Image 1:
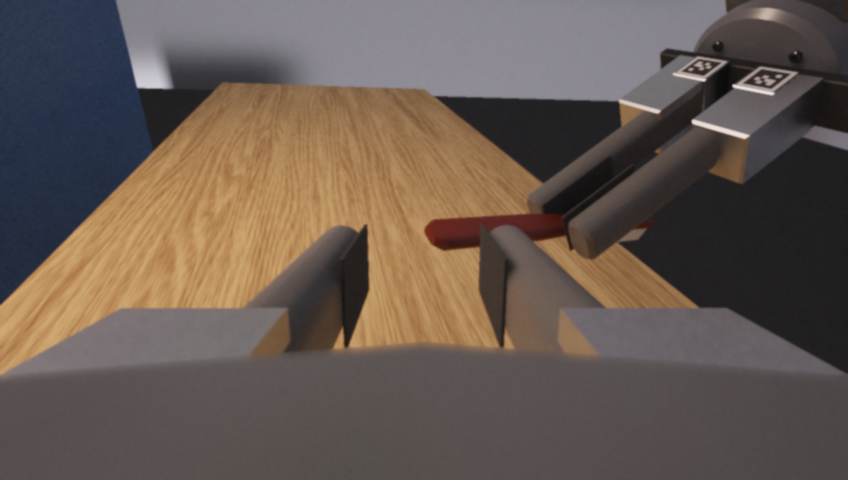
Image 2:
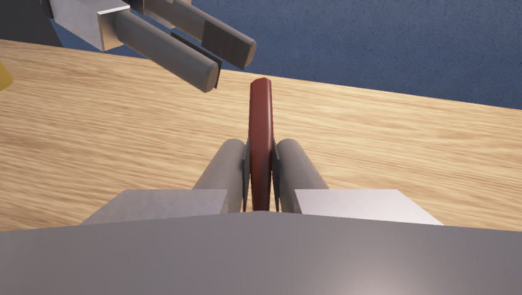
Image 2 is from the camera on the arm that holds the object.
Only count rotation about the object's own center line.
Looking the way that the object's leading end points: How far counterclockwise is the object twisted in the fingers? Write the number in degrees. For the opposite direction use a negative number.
15
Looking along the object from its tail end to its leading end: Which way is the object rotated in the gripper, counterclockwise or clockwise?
Counterclockwise
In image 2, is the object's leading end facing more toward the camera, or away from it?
Away
